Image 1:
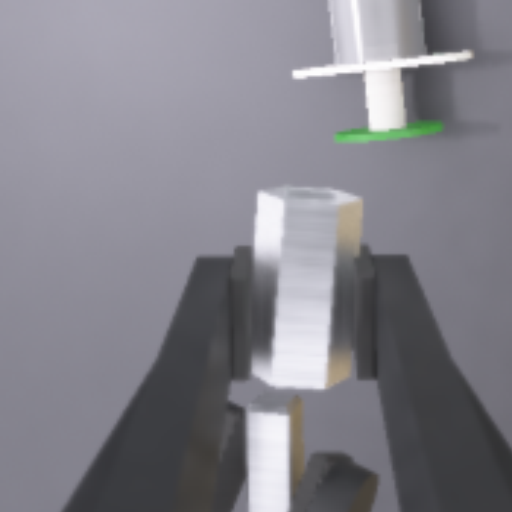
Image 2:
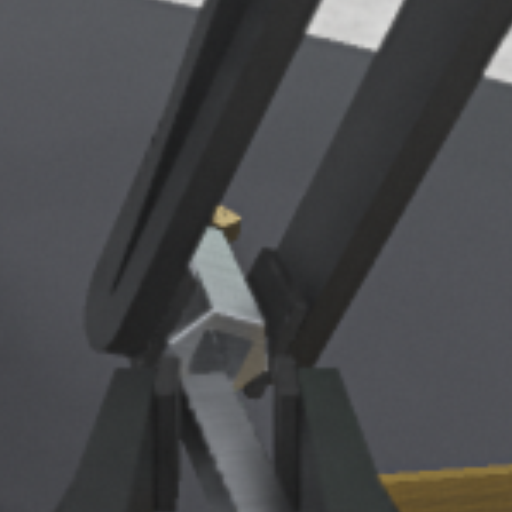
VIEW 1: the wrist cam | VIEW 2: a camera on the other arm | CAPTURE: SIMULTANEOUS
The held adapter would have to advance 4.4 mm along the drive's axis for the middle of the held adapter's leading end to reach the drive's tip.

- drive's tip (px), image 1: [274, 399]
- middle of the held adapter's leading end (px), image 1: [297, 374]
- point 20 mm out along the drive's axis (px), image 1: [270, 255]
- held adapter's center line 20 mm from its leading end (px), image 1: [308, 226]
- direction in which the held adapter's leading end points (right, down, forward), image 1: [-0.07, 0.99, 0.07]
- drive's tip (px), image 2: [197, 391]
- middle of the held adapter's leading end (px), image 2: [219, 356]
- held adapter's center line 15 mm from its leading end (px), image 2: [195, 294]
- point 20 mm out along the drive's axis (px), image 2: [155, 300]
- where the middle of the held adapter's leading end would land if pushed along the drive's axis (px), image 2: [230, 377]
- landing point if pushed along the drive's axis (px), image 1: [298, 406]
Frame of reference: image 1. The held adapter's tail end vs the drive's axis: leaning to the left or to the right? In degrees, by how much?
right, 5°
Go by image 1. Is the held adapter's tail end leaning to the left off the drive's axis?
no
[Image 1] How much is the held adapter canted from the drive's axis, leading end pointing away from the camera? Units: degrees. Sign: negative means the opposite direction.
-1
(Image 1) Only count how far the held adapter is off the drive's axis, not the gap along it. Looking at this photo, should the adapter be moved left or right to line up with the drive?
It should be moved left.
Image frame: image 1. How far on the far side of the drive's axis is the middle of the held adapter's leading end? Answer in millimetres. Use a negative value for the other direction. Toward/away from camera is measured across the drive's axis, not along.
-2.9
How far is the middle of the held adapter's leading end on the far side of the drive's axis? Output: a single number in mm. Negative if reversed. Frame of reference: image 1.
-2.9
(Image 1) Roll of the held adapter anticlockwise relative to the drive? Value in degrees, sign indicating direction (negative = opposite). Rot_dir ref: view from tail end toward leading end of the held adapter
18
